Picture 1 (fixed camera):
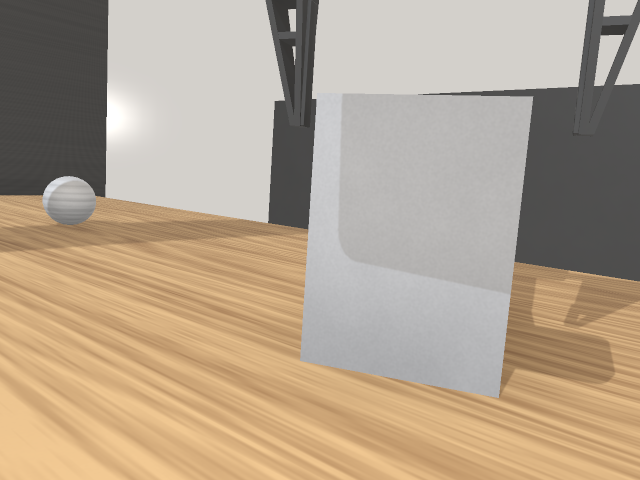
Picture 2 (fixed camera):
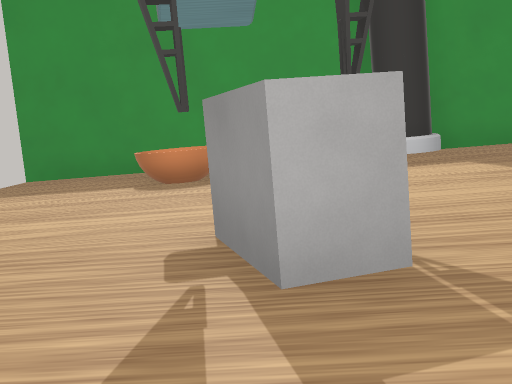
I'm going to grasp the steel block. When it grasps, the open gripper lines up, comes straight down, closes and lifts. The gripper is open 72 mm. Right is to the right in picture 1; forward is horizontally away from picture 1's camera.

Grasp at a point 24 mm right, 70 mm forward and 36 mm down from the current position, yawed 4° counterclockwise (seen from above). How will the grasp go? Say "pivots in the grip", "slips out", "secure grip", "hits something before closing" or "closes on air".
slips out
